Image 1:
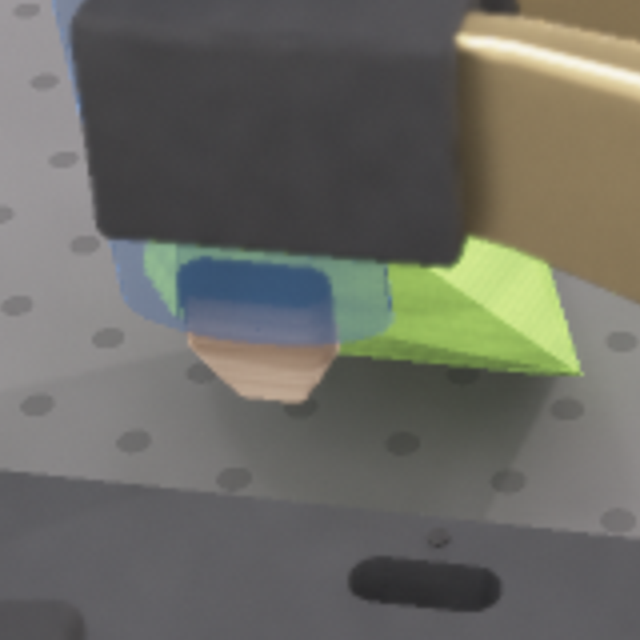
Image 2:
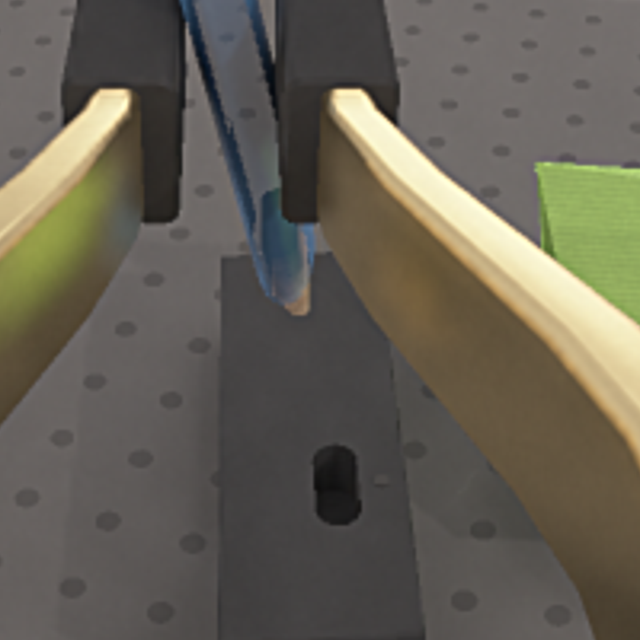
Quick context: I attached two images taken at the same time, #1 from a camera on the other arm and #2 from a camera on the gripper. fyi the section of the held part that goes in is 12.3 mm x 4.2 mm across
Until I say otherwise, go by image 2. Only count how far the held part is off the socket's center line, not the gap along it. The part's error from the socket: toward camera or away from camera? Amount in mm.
Away from camera, 10.3 mm.

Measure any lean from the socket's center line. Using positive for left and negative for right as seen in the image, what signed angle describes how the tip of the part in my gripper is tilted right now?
-10°

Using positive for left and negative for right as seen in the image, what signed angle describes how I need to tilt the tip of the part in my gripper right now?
10°

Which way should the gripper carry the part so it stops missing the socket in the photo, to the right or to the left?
It should carry it to the right.

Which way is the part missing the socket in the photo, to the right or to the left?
It's missing it to the left.

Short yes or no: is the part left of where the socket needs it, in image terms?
Yes
